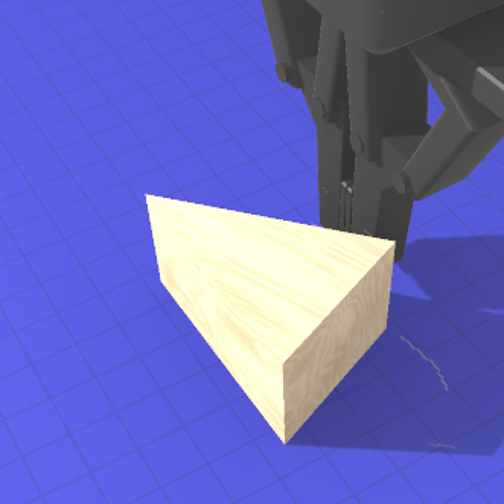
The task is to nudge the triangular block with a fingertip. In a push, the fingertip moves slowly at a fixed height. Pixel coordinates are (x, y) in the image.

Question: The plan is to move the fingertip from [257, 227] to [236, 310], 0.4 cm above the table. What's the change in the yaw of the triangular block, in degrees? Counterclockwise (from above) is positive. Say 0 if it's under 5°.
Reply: 25
